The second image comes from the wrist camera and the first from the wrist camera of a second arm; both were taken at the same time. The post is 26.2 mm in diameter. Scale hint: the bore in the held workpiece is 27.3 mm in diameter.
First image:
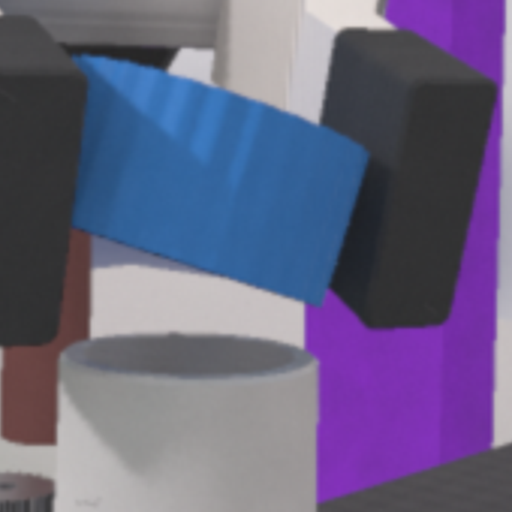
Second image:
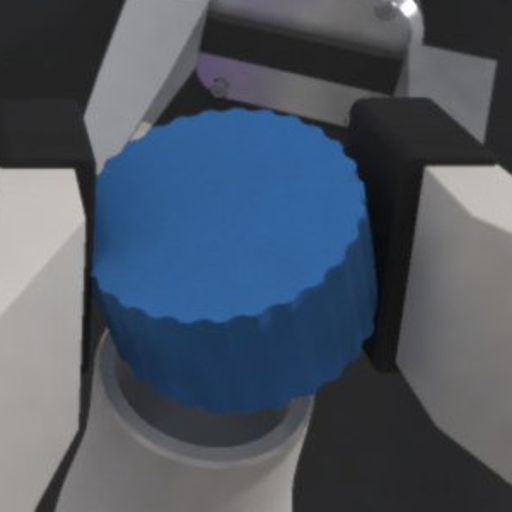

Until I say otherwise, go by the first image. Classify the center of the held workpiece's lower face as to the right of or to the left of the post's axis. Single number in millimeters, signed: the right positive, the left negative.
-2

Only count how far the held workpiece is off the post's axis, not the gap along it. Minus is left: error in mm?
-2 mm

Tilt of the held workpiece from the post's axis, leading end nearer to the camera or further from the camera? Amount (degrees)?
Nearer, 8 degrees

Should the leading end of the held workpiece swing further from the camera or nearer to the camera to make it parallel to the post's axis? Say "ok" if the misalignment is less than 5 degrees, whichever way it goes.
Further

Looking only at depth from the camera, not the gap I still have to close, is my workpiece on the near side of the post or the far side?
It's on the near side.

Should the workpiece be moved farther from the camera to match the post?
Yes

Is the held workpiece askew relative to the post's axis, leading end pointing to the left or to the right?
Left
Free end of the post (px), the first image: [188, 353]
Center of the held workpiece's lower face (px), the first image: [170, 259]
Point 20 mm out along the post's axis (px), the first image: [193, 156]
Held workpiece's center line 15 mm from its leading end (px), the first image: [216, 115]
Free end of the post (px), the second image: [203, 370]
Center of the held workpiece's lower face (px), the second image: [238, 297]
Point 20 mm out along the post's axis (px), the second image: [227, 253]
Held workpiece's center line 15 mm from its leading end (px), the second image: [215, 210]
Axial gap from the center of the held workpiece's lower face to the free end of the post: 10 mm
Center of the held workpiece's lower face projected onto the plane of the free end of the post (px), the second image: [226, 353]
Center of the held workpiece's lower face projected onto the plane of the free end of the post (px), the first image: [168, 359]

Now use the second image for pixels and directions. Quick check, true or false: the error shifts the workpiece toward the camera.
False

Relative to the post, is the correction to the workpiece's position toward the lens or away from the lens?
Toward the lens
